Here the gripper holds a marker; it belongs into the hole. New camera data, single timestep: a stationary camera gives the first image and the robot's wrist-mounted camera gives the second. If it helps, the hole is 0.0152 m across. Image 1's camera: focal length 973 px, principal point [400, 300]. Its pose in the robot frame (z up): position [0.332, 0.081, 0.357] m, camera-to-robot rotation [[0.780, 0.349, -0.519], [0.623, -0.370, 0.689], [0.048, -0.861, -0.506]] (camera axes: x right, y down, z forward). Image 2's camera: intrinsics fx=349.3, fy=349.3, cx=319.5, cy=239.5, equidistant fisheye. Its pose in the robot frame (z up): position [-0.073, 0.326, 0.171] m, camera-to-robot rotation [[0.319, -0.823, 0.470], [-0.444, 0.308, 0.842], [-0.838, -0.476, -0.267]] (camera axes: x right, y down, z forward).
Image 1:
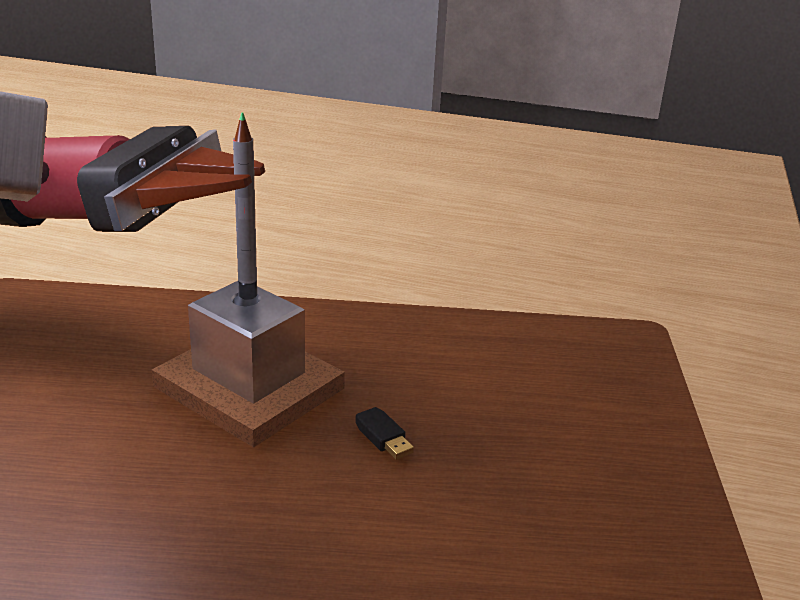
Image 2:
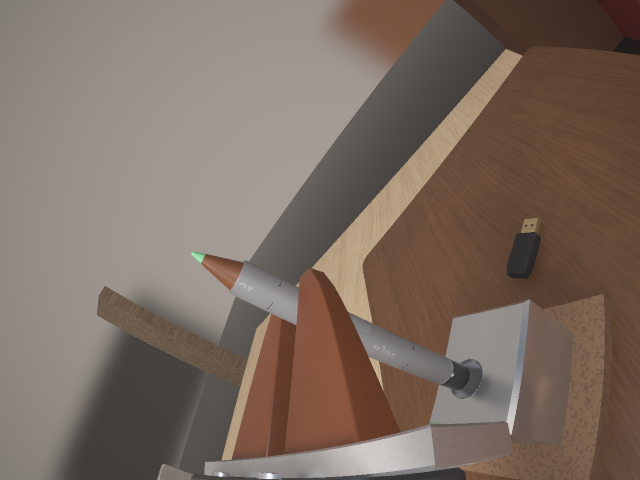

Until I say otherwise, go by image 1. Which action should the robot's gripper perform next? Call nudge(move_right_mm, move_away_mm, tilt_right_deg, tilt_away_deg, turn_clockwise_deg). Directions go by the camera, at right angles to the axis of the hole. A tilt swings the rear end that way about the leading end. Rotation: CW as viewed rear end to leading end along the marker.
nudge(-1.3, -1.4, 0, -1, 0)
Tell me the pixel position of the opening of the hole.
[245, 298]
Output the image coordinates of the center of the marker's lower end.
[248, 295]
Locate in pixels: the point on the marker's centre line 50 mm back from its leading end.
[245, 219]
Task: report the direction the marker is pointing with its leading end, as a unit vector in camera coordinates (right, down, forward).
[-0.05, 0.87, 0.50]
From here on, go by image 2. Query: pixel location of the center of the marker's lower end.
[460, 378]
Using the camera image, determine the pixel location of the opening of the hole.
[466, 378]
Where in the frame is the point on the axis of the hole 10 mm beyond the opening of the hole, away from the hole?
[450, 372]
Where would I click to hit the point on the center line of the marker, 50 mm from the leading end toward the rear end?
[366, 338]
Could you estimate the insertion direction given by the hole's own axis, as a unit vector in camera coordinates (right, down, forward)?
[0.84, 0.48, 0.27]
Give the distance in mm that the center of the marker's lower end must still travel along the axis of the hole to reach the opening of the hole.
1.1 mm
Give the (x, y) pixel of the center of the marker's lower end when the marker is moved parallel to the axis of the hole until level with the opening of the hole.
[462, 379]
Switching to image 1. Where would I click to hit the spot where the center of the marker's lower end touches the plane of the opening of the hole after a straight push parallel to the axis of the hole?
[248, 297]
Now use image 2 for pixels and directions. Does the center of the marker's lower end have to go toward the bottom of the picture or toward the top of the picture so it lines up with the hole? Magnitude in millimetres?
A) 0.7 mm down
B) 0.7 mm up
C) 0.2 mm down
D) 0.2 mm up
B
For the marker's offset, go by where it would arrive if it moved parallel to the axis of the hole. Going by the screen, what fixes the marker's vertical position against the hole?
Bring it higher
